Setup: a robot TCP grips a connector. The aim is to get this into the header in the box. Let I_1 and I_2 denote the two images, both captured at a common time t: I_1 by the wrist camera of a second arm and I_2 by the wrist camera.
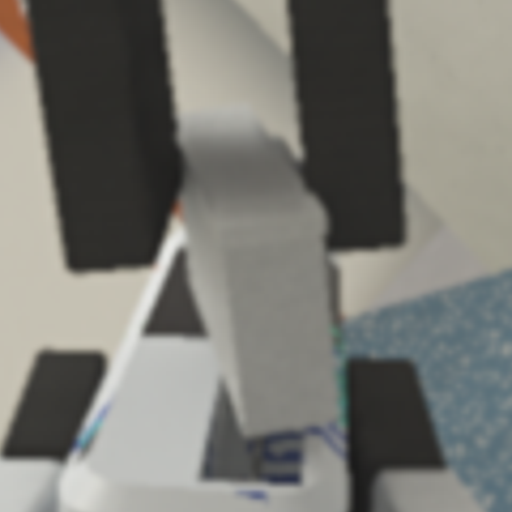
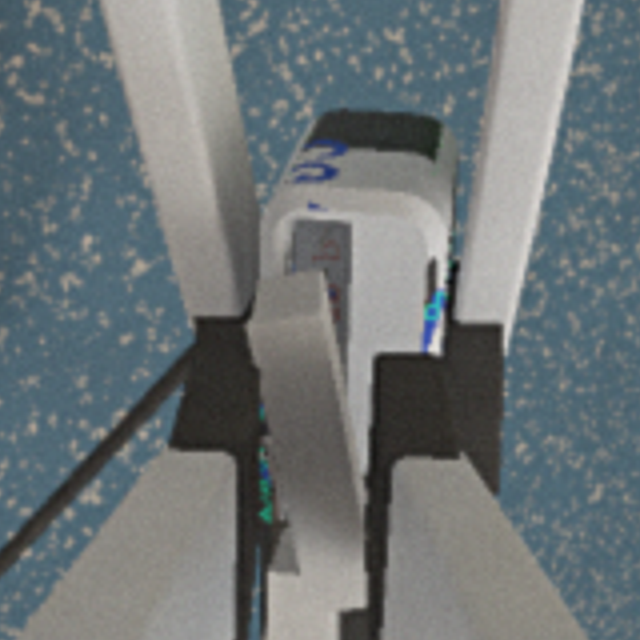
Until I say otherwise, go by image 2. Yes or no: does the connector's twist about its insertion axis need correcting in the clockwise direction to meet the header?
Yes
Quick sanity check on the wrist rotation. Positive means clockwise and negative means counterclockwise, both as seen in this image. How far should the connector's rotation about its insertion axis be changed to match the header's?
12°
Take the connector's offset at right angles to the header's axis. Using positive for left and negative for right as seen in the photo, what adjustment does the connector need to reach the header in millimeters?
+2 mm
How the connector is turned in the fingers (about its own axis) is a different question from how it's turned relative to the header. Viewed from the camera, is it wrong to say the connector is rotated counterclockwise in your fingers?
No
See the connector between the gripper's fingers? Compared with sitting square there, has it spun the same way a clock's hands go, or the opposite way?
It has spun the opposite way to a clock's hands, by 12°.
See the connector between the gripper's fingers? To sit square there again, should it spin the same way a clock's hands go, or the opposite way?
It should spin the same way as a clock's hands, by 12°.
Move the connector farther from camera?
No
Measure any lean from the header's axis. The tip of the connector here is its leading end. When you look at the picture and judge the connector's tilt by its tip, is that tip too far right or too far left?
The tip is too far left.
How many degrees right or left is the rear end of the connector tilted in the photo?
6° right.
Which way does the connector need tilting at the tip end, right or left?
Right
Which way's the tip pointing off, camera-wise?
Away from the camera.
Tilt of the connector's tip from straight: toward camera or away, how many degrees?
Away, 7°
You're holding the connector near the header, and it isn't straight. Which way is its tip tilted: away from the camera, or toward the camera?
away
